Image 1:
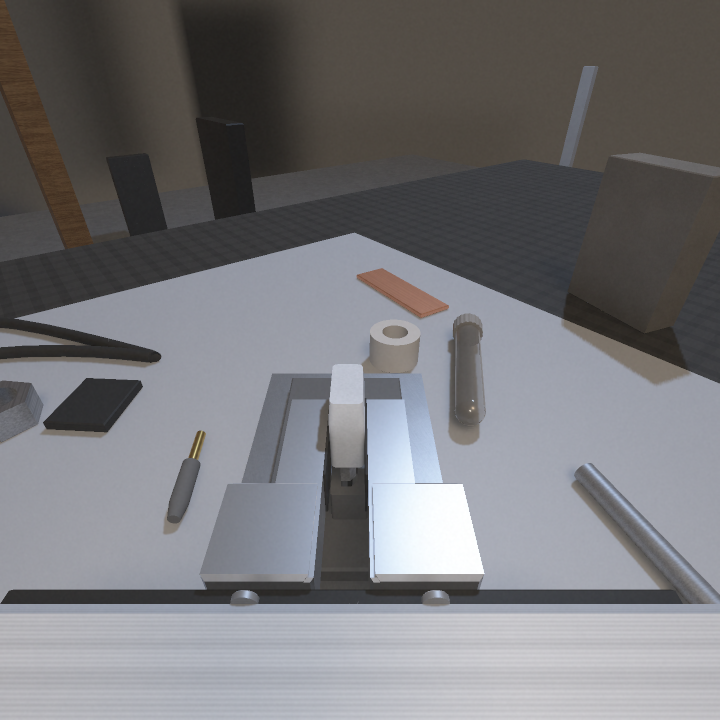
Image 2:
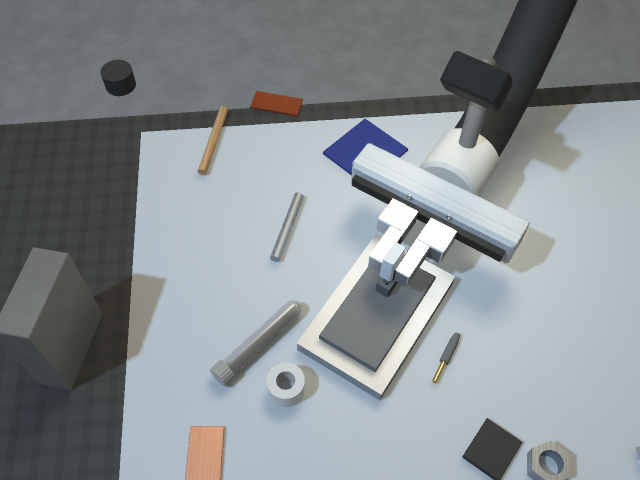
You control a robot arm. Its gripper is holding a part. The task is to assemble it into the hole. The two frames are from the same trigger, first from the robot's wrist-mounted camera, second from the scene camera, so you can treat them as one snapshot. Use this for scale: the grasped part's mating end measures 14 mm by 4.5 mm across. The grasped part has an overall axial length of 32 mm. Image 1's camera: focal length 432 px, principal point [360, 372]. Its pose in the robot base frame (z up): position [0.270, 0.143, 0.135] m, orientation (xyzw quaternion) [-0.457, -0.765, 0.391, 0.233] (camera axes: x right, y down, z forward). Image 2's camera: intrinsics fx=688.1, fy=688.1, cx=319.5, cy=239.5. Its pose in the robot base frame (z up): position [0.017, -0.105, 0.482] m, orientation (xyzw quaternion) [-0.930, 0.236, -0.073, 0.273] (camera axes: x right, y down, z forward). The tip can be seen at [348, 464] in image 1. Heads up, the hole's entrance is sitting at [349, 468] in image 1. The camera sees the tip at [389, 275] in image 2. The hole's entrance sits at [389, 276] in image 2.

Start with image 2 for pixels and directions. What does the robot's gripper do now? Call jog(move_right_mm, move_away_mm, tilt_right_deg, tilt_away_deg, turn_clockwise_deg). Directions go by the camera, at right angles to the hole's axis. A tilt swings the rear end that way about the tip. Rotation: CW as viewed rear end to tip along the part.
jog(-0.2, 0.1, 0, 0, 0)

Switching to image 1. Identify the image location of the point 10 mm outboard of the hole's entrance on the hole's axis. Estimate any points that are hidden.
[349, 445]

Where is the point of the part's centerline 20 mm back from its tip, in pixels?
[347, 416]

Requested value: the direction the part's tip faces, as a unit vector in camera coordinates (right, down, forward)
[0.00, 0.81, 0.59]

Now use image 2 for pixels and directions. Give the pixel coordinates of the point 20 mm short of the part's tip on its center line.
[392, 261]

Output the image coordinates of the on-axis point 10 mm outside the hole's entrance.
[390, 270]

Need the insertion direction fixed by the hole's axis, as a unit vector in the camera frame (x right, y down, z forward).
[-0.01, 0.54, 0.84]

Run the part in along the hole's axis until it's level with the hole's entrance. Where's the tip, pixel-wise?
[389, 276]

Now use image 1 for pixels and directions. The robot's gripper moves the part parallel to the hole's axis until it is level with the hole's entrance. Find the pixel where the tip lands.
[349, 468]
